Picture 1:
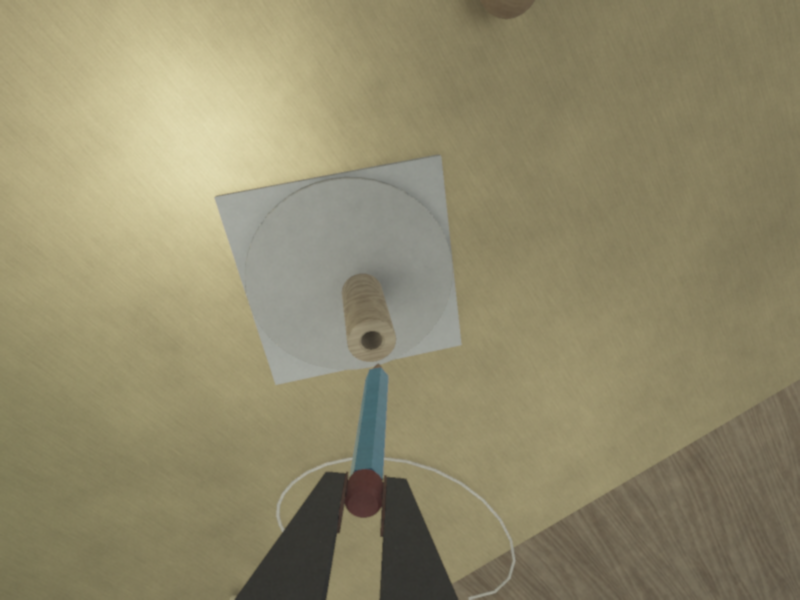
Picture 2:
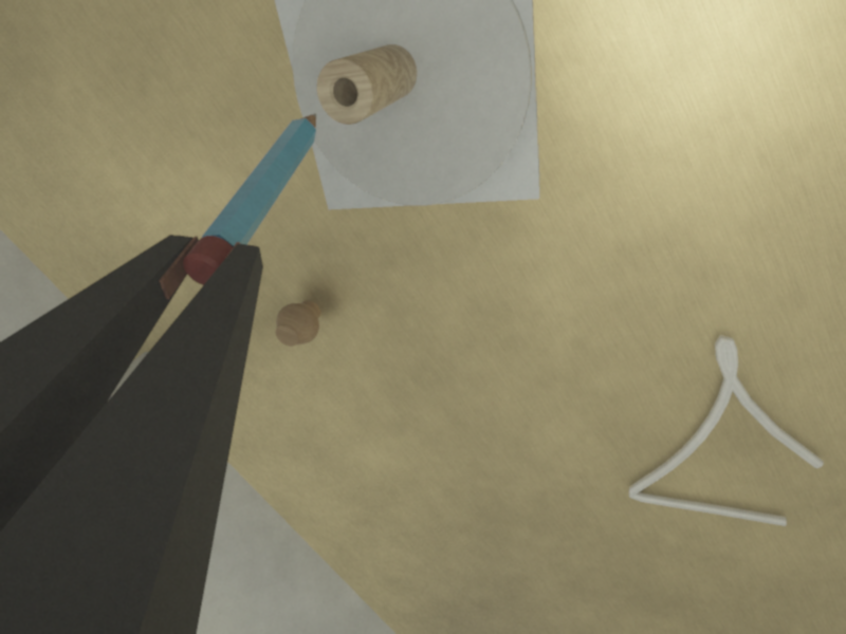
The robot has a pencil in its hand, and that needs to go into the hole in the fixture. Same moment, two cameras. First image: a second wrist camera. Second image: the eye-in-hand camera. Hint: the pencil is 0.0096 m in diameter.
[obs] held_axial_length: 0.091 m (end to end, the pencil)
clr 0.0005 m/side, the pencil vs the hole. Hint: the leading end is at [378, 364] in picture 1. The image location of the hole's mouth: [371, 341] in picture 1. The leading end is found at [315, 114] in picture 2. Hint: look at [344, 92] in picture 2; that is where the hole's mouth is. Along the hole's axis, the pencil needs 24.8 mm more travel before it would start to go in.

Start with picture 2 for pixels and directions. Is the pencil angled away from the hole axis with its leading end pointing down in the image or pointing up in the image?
Up
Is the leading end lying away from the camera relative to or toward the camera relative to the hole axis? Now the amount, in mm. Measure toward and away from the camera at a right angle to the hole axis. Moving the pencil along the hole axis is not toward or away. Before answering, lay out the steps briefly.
Picture 2: leading end at [315, 114], hole at [344, 92]
Picture 1: leading end at [378, 364], hole at [371, 341]
Let g be the gap along the axis, d the offset away from picture 2's camera, and s the offset downward in picture 2
s ≈ 2.8 mm
In picture 2 it looks 12.5 mm out along the axis: 0.45 g + 0.89 d - 0.01 s = 12.5
In picture 1 it looks 10.1 mm out along the axis: 0.52 g - 0.2 d - 0.83 s = 10.1
Solving: g = 24.5 mm, d = 1.7 mm
Answer: 1.7 mm away
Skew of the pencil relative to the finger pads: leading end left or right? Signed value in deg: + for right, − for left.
0
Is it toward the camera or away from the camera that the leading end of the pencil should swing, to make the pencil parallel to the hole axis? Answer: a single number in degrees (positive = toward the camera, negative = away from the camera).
4
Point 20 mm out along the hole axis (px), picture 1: [376, 364]
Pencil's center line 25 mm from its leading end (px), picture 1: [375, 389]
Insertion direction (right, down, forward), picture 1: [-0.15, -0.43, 0.89]
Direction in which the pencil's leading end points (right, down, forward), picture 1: [0.00, -0.27, 0.96]
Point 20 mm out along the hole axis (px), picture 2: [321, 102]
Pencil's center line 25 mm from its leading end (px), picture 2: [293, 145]
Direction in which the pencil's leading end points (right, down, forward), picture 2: [0.13, -0.69, 0.72]
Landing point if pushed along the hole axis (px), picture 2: [344, 101]
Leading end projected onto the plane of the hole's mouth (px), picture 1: [372, 335]
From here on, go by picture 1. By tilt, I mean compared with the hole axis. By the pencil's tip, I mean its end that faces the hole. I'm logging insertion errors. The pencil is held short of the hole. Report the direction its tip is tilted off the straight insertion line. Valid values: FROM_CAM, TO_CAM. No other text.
FROM_CAM
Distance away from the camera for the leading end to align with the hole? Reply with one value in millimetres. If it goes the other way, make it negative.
3.1
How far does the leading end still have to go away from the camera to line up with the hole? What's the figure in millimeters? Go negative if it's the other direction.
3.1
